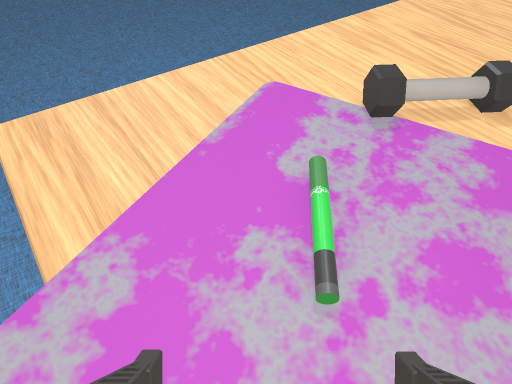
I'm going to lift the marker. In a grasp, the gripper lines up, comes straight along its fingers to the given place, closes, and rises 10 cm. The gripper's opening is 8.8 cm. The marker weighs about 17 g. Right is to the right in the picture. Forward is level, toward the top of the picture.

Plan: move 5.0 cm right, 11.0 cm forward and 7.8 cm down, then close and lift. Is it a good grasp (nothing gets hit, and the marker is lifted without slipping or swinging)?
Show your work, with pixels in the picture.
Open fingertips: (274, 248) and (391, 249)
Their height above the table: 1.0 cm
Way in: clear.
The fingers overlap it by 1.4 cm from their tips.
Width at the pads: 1.5 cm
Once gripped, the pads press on it head-on.
Weight: about 17 g
Center of mass: (321, 218)
The pads can hold that.
Answer: Yes
